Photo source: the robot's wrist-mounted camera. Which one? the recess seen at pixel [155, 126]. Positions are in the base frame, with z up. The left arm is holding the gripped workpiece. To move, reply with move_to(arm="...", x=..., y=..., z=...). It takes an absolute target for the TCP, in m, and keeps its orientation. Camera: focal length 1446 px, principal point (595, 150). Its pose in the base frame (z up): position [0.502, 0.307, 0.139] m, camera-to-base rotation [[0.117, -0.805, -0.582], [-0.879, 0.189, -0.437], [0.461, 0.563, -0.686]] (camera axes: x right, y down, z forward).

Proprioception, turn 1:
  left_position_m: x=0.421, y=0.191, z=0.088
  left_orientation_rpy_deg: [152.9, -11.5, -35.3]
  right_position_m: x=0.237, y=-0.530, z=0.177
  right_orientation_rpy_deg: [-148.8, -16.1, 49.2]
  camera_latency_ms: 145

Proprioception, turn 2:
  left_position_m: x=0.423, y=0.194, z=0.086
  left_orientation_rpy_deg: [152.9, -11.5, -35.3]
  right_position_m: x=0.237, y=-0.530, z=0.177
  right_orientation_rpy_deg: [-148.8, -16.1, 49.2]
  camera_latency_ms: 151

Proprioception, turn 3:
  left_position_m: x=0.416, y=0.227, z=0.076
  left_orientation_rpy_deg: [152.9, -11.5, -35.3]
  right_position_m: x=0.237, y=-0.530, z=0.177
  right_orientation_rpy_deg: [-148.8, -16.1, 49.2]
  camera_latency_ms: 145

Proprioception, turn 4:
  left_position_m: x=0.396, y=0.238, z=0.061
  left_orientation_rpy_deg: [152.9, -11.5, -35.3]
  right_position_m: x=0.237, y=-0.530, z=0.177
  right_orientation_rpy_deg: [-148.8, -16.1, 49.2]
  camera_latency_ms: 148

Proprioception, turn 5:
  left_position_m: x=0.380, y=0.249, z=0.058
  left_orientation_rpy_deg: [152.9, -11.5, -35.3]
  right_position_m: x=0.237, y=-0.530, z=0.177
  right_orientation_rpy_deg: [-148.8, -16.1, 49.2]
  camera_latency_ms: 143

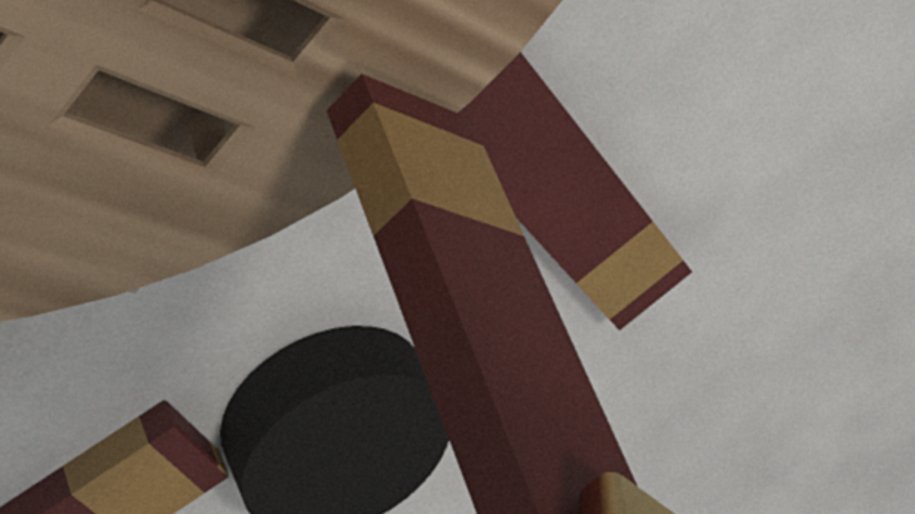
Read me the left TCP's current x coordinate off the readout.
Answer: 0.380 m
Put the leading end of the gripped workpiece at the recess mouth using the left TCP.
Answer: move_to(arm="left", x=0.381, y=0.279, z=0.053)
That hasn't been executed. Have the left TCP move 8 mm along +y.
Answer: move_to(arm="left", x=0.380, y=0.257, z=0.058)
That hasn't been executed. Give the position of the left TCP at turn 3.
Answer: x=0.416, y=0.227, z=0.076
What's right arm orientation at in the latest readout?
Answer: [-148.8, -16.1, 49.2]
